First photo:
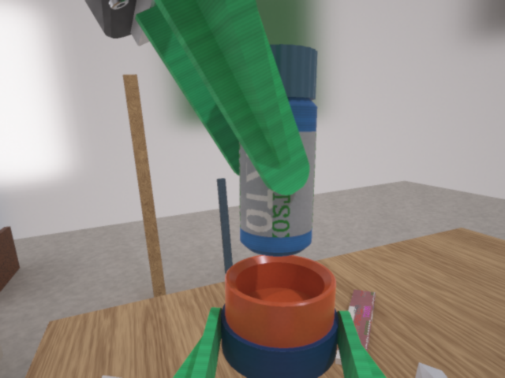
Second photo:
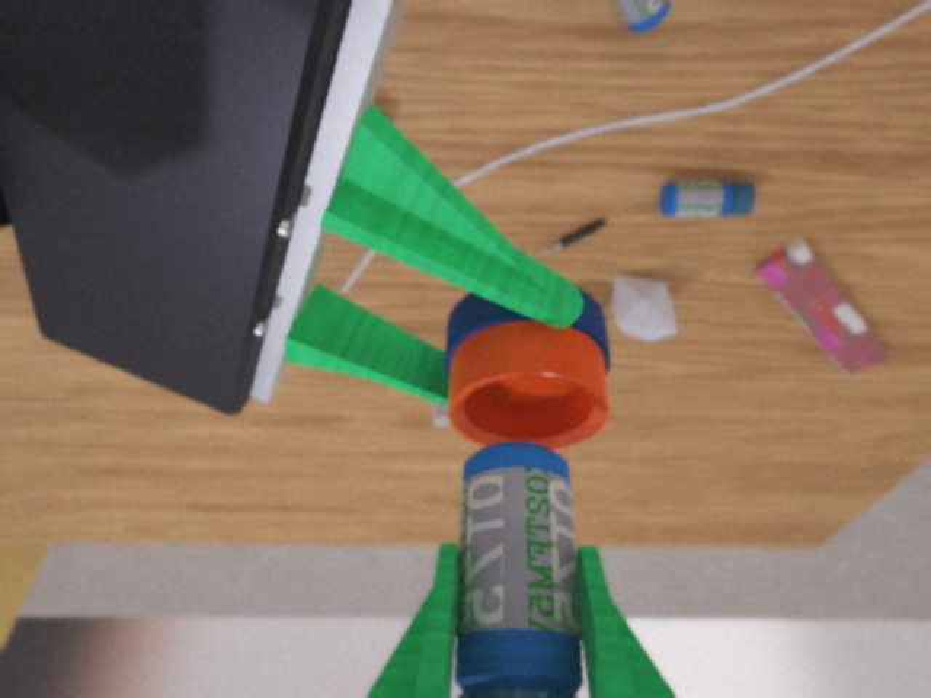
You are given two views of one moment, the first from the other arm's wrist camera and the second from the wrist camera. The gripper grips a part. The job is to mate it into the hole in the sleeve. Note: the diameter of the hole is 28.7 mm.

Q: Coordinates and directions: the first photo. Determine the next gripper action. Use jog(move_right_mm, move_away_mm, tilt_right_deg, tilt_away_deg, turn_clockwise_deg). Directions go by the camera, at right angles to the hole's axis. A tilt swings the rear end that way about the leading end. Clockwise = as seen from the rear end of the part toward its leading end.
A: jog(1.6, 4.1, 0, 0, 0)
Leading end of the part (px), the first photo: [275, 245]
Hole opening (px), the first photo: [279, 275]
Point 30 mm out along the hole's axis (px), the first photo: [281, 184]
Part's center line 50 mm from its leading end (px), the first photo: [278, 71]
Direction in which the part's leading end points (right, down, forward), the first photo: [0.00, 0.98, 0.21]
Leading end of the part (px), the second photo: [515, 460]
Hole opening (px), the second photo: [527, 417]
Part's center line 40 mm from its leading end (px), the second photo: [518, 679]
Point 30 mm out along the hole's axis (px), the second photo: [531, 554]
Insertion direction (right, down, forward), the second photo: [0.03, -0.82, 0.57]
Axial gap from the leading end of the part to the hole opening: 11.9 mm
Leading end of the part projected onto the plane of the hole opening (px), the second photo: [515, 410]
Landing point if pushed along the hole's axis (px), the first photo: [274, 280]
